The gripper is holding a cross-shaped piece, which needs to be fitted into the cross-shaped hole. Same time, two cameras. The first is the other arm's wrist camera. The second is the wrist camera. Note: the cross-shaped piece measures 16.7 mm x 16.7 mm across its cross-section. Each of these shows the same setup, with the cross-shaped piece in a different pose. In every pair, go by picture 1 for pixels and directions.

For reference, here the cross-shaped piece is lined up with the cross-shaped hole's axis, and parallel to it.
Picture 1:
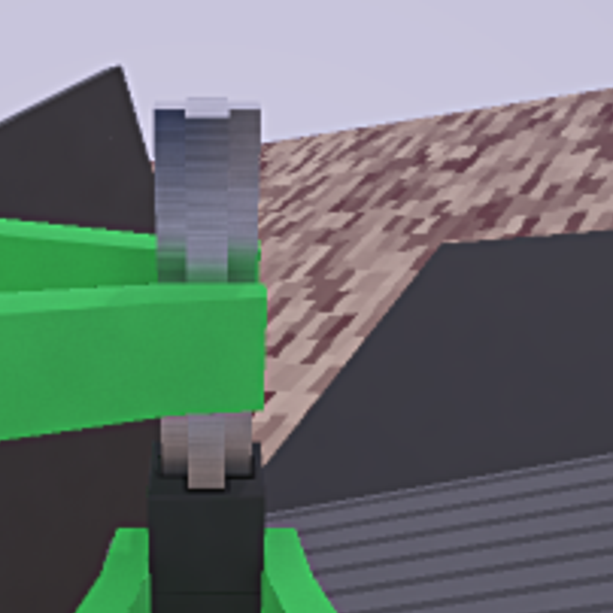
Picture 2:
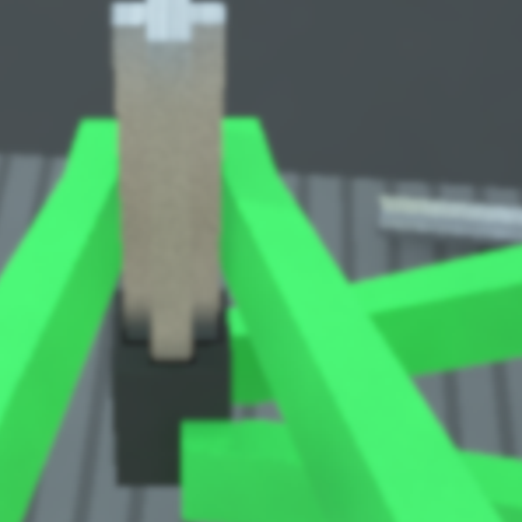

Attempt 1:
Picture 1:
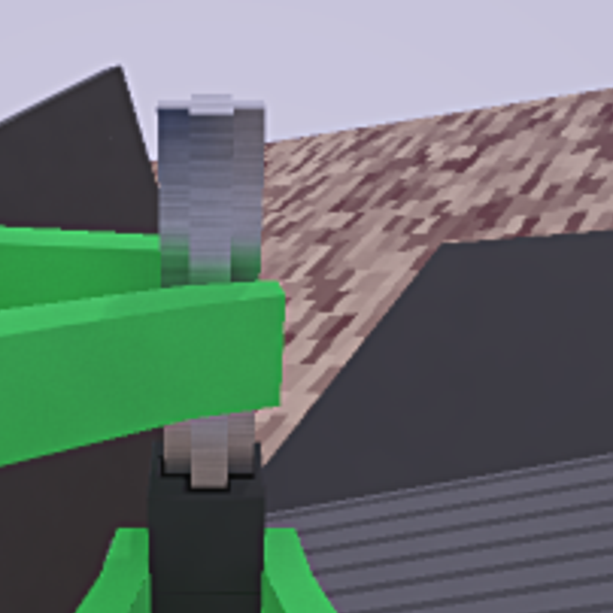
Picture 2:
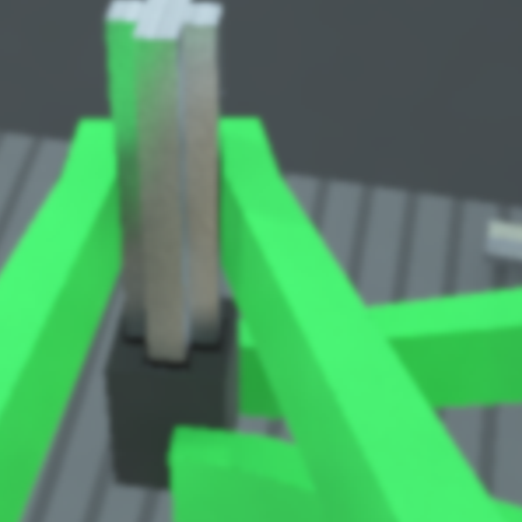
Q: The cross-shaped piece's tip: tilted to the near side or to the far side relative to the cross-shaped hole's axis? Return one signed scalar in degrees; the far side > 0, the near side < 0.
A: 0

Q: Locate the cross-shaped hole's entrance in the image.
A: x=206, y=467

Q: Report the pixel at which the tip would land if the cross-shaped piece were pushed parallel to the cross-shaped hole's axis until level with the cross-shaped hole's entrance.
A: x=208, y=467
